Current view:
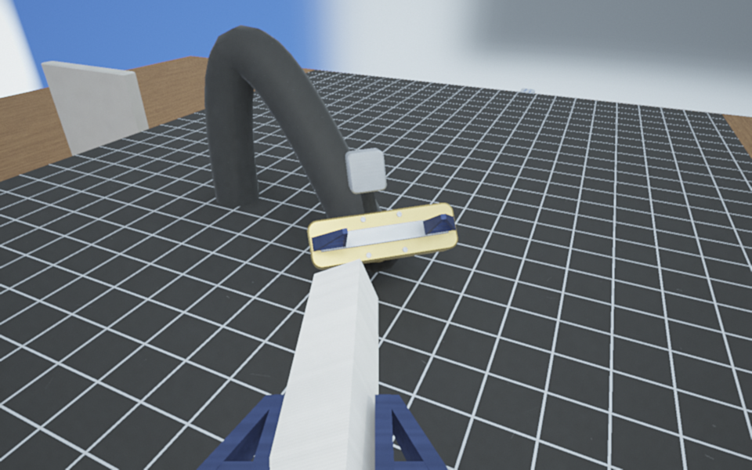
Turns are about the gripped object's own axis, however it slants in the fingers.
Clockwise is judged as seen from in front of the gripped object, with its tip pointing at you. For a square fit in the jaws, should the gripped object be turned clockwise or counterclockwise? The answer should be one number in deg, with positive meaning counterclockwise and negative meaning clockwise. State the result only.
21
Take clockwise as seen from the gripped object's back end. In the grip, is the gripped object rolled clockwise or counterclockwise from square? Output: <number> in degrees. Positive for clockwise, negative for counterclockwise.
-21
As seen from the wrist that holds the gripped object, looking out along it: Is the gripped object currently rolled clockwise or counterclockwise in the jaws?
counterclockwise
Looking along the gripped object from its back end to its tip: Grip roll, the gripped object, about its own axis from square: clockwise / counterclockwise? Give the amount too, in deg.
counterclockwise, 21°
